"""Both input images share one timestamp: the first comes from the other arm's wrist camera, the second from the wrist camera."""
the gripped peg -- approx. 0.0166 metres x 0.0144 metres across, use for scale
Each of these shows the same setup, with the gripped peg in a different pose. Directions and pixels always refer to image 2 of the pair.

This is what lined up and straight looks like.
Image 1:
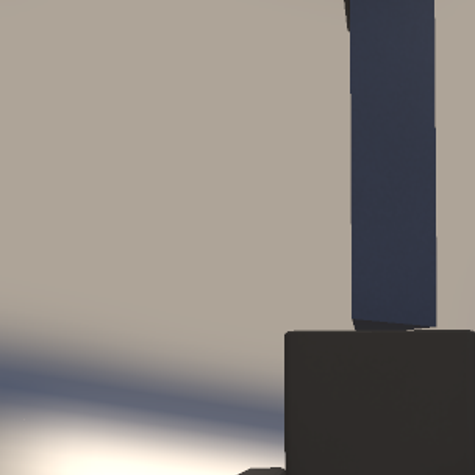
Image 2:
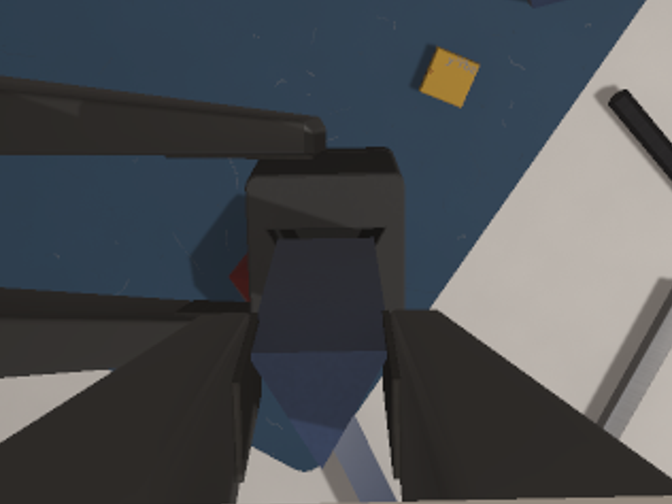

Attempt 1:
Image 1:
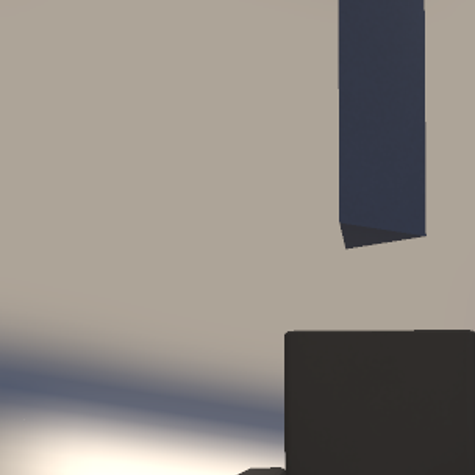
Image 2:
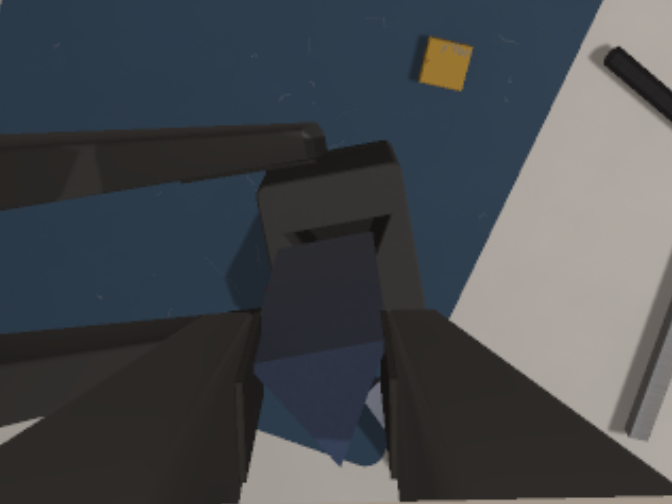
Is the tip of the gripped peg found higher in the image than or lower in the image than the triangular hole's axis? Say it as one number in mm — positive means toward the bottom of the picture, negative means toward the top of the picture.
-1
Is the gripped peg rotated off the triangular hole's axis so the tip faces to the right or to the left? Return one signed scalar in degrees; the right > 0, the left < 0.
0
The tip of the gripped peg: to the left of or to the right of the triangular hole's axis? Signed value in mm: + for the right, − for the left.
-2
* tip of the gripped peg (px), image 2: (330, 266)
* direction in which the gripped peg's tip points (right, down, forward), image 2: [-0.02, -0.25, 0.97]
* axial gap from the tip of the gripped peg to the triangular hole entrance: 18 mm

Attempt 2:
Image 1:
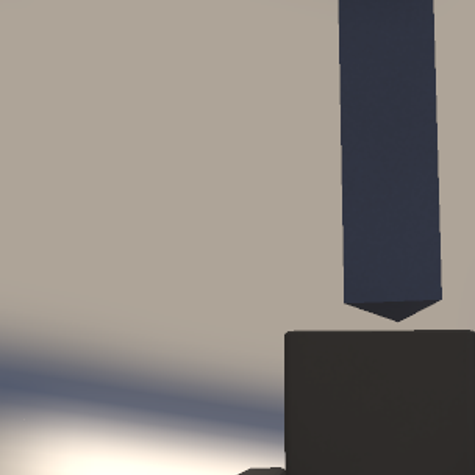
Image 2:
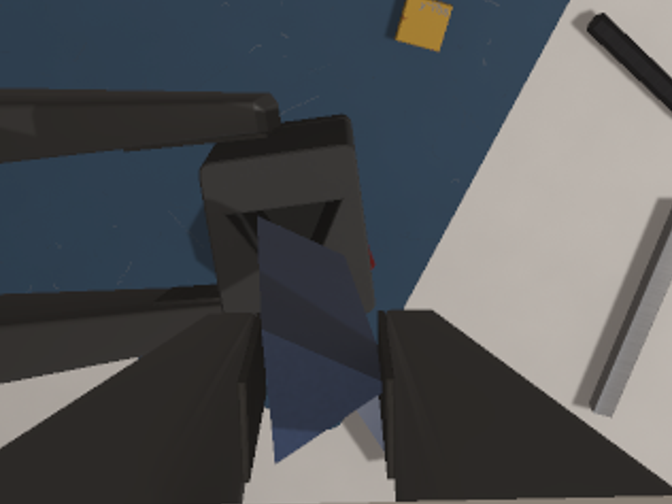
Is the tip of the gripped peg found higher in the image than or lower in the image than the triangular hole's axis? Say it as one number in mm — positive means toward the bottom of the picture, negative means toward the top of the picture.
+2
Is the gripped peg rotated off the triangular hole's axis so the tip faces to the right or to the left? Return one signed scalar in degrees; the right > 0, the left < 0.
-4
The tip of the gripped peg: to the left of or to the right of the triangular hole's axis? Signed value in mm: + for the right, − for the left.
0
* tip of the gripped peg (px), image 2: (289, 260)
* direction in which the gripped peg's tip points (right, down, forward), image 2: [-0.09, -0.27, 0.96]
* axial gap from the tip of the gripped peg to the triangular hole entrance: 6 mm
